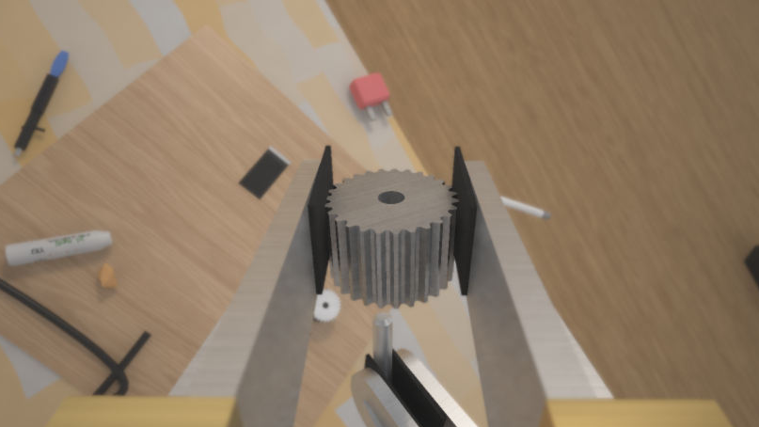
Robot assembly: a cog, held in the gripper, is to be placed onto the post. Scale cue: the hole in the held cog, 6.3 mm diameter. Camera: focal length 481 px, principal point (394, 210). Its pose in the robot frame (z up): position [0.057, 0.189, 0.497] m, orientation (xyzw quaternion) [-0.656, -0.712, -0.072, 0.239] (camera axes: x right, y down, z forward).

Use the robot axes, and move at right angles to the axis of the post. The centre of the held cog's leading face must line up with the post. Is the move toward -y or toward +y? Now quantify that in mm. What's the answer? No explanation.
+y, 0.3 mm
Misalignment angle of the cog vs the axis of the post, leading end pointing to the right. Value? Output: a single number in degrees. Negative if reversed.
1
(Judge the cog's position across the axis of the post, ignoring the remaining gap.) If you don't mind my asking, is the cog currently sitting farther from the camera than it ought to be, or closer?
closer
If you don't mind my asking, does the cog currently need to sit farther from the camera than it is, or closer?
farther
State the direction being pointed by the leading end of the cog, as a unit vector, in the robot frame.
[0.71, 0.33, -0.62]
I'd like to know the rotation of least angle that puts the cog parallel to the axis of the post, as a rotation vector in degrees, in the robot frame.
[-1, -1, -1]
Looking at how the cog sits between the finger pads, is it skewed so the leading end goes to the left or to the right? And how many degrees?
right, 1°
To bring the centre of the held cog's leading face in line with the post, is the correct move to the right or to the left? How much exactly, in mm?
left, 2.6 mm
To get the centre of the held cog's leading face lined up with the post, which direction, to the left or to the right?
left
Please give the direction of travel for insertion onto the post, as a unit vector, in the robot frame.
[0.72, 0.31, -0.62]
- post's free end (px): (382, 316)
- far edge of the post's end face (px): (382, 312)
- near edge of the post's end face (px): (382, 320)
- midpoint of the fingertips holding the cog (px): (392, 186)
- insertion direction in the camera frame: [-0.01, 0.87, 0.49]
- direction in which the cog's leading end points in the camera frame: [0.01, 0.86, 0.51]
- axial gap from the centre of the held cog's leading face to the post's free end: 24.2 mm
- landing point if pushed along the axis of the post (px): (391, 338)
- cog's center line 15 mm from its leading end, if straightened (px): (392, 215)
